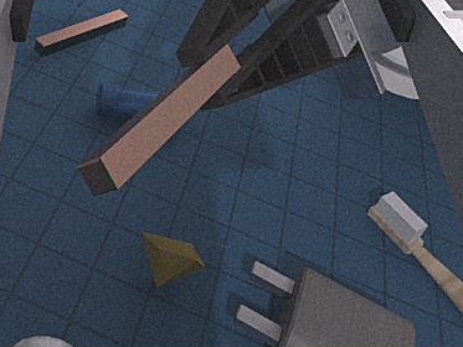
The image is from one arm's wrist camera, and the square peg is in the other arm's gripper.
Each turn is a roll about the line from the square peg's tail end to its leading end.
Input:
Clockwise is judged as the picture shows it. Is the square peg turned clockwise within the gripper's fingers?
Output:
no

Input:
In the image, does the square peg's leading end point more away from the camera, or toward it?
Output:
toward
